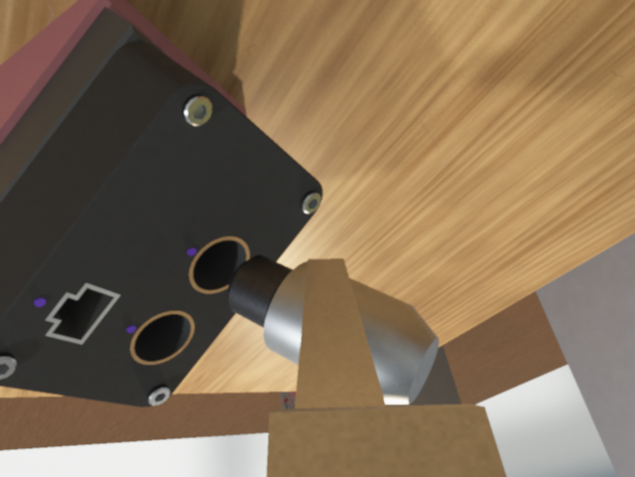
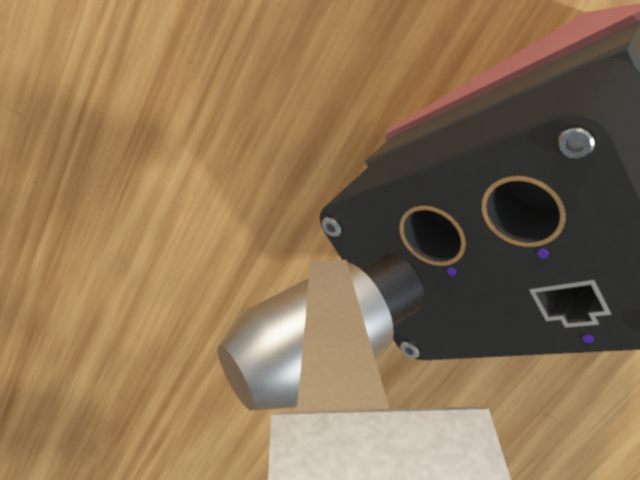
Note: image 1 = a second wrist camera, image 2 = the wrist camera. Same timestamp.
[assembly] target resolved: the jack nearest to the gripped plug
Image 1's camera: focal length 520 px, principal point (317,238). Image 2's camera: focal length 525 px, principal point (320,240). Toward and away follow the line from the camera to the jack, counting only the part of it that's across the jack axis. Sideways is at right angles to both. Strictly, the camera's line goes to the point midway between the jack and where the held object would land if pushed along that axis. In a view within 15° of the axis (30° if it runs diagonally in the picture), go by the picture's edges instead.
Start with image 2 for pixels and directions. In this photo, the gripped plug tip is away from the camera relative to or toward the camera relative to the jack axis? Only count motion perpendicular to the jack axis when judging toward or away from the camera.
away
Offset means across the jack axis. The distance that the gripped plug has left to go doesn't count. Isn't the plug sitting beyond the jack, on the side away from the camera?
Yes
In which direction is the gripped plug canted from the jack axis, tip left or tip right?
right
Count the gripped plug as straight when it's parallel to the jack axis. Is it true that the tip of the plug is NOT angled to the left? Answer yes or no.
yes
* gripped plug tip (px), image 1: (242,280)
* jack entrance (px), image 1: (220,265)
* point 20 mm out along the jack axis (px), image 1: (264,314)
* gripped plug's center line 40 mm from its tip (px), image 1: (404,361)
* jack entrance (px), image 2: (431,236)
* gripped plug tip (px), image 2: (407,278)
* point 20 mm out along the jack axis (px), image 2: (391,287)
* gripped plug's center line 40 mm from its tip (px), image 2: (253,367)
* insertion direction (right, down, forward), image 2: [0.55, -0.54, 0.64]
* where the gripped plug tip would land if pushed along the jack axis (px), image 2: (429,249)
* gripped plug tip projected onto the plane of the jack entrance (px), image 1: (217,253)
